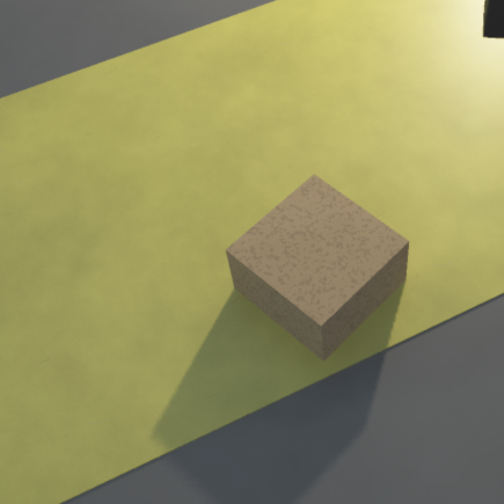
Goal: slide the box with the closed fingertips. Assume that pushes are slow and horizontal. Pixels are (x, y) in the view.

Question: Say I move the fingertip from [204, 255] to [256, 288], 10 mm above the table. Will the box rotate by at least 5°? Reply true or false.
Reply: true

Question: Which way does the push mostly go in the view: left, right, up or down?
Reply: right
